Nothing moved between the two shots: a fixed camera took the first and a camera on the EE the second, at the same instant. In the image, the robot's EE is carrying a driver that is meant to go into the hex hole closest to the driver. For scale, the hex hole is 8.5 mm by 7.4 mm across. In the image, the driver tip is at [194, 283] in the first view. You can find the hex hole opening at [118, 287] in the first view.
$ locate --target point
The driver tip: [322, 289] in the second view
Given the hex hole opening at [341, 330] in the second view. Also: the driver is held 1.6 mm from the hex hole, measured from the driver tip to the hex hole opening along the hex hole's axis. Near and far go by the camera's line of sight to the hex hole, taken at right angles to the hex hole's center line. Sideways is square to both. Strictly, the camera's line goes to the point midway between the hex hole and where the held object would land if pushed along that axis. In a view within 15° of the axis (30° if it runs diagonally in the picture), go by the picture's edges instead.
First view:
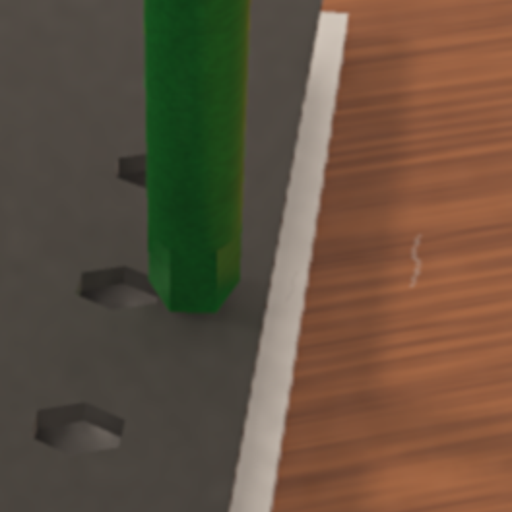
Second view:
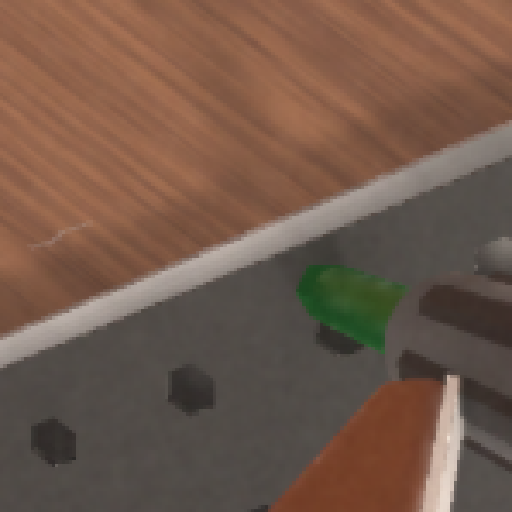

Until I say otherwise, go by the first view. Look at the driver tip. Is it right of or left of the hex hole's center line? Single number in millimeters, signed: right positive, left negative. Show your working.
Tip at [194, 283], hex hole at [118, 287]
Gap along the axis ≈ 1.6 mm
Pushed straight in, it lands at [192, 299]
Its miss has a component of 74.8 px right
Scale that way ≈ 11.14 px/mm
Offset = 74.8 / 11.14 = 6.7 mm
=> 6.7
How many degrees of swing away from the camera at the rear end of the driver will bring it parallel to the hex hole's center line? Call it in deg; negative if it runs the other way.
27
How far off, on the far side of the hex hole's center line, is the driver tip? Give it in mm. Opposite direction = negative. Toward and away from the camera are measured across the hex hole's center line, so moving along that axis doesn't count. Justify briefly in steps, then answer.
The first view: tip at [194, 283], hex hole at [118, 287]
The second view: tip at [322, 289], hex hole at [341, 330]
Let g be the gap along the axis, d the offset away from the first view's camera, and s the offset to the right in the first view
s ≈ 6.7 mm
In the first view it looks 0.7 mm out along the axis: 0.88 g + 0.48 d - 0.01 s = 0.7
In the second view it looks -3.9 mm out along the axis: 0.36 g + 0.78 d - 0.51 s = -3.9
Solving: g = 1.6 mm, d = -1.4 mm
=> -1.4
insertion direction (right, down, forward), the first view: [0.01, 0.84, 0.54]
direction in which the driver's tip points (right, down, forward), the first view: [0.12, 0.51, 0.85]
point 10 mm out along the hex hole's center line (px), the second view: [328, 354]
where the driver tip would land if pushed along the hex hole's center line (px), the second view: [324, 286]
